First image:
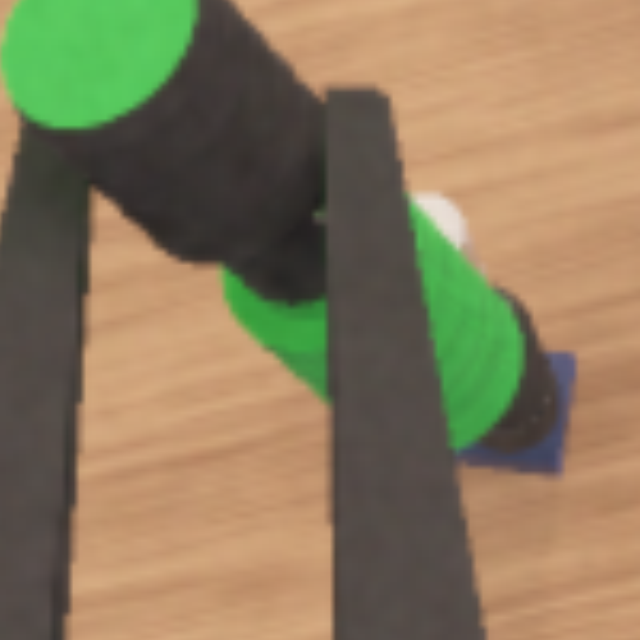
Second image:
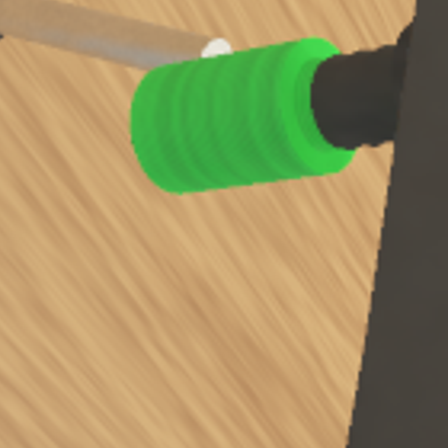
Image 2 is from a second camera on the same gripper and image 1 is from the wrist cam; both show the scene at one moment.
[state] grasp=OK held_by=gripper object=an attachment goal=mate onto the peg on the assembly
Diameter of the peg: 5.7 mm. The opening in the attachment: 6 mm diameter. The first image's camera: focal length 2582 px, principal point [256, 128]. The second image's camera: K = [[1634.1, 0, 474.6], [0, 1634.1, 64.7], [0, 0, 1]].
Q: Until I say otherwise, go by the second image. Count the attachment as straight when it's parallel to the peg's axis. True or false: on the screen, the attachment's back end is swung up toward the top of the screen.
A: True

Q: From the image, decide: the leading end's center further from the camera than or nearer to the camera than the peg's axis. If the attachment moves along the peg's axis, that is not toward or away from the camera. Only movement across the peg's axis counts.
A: Nearer

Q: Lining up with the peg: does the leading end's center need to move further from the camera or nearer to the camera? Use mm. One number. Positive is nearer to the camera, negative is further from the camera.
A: -7.0

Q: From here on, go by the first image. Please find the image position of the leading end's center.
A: [431, 367]

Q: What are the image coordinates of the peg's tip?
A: [426, 230]

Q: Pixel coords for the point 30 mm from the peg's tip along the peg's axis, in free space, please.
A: [368, 111]

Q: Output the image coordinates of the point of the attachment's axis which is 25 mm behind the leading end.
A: [286, 220]

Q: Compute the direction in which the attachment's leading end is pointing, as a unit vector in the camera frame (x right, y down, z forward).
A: [0.43, 0.45, 0.78]

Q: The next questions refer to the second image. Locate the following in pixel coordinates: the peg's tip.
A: [216, 63]

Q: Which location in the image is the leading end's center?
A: [172, 129]

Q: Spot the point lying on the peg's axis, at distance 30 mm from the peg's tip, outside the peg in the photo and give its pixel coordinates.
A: [437, 118]

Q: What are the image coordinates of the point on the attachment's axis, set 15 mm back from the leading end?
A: [283, 111]

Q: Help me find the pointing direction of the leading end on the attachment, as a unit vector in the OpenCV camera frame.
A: [-0.85, 0.14, 0.50]

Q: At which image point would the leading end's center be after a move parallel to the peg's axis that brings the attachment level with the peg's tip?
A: [157, 125]

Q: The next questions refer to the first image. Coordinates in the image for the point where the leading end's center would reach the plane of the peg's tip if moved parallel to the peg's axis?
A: [435, 373]
